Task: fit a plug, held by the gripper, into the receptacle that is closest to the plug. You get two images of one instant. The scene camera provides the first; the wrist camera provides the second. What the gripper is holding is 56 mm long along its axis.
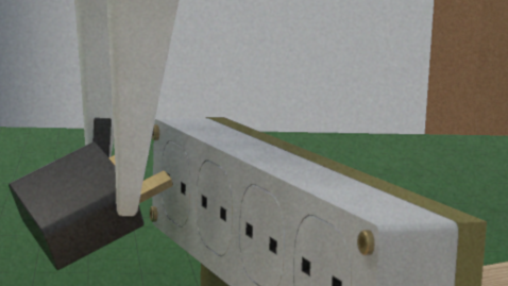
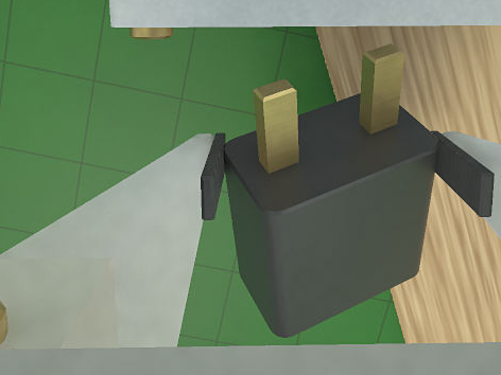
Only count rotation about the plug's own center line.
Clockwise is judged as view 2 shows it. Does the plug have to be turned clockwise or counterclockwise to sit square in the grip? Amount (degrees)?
clockwise, 26°
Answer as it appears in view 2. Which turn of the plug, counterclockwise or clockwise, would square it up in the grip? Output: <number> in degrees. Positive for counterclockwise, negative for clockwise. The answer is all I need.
-26
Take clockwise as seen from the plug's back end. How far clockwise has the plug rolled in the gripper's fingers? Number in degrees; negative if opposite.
26
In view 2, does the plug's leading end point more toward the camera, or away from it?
toward
